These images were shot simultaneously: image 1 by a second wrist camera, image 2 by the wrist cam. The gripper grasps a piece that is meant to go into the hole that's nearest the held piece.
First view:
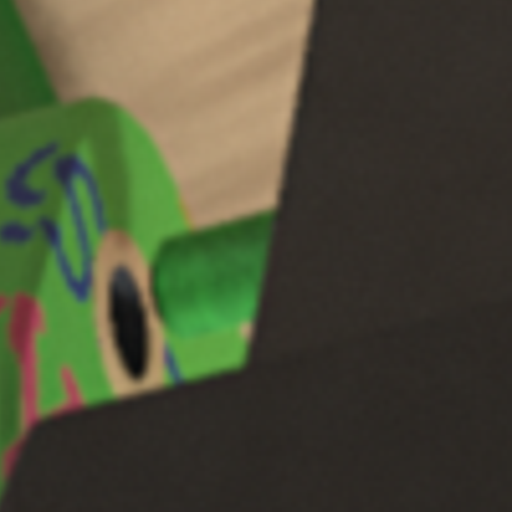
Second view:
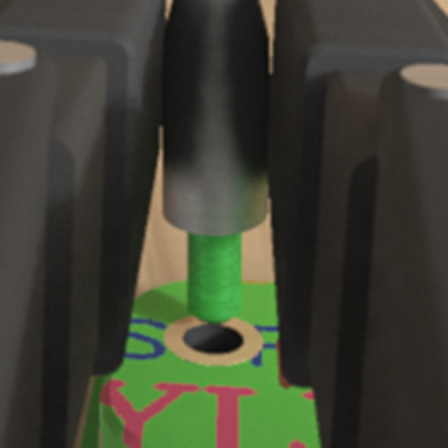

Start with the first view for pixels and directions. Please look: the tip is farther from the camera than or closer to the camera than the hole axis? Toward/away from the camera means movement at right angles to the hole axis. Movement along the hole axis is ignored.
Farther
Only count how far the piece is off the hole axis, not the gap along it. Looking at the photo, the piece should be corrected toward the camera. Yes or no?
Yes
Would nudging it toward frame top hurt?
Yes
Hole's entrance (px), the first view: (128, 323)
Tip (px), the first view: (162, 292)
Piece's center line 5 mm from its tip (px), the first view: (246, 269)
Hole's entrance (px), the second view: (213, 339)
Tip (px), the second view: (214, 314)
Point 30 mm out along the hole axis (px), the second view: (228, 46)
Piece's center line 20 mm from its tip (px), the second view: (215, 125)
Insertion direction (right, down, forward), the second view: [-0.05, 0.99, 0.16]
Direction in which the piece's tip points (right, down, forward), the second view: [0.00, 0.98, 0.19]
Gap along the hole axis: 1.7 mm
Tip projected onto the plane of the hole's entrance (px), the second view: (213, 330)
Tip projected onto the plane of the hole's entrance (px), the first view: (134, 299)
